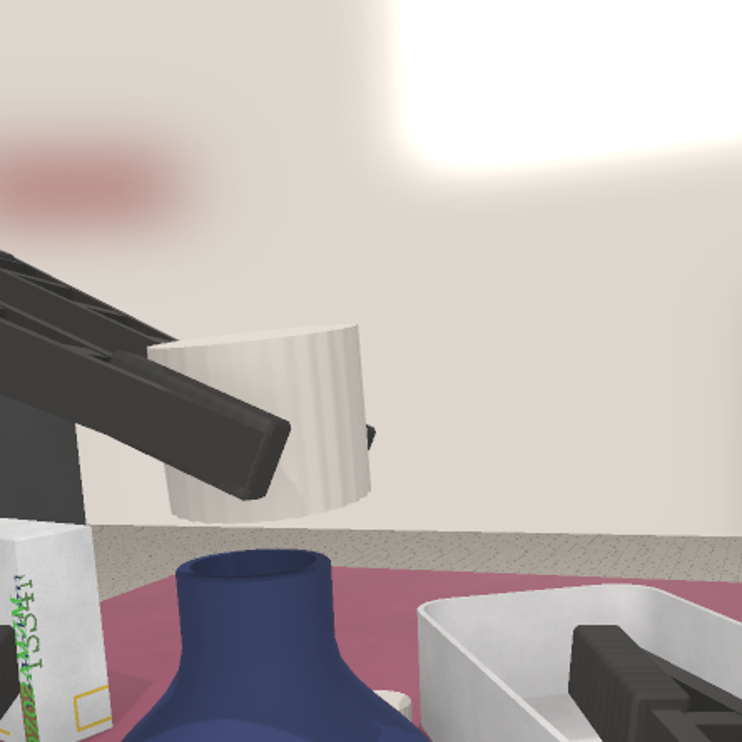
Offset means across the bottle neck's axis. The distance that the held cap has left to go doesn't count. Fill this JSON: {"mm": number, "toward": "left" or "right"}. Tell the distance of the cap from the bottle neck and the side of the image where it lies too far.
{"mm": 3.1, "toward": "right"}

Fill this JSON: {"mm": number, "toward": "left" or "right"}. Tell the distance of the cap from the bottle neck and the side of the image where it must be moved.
{"mm": 3.1, "toward": "left"}

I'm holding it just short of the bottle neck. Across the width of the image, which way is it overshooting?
To the right.

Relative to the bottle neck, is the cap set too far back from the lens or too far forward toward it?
Too far forward toward the lens, 7.5 mm.

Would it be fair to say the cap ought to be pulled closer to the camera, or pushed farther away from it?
pushed

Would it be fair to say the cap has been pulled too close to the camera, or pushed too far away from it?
pulled

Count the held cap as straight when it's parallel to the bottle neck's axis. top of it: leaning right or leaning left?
left

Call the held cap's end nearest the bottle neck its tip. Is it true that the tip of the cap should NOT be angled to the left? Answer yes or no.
no

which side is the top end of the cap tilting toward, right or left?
left

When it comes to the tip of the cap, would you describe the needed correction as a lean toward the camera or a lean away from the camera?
Toward

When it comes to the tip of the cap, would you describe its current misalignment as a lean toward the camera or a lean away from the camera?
Away

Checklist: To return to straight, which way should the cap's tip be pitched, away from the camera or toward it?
The tip should be pitched 5° toward the camera.
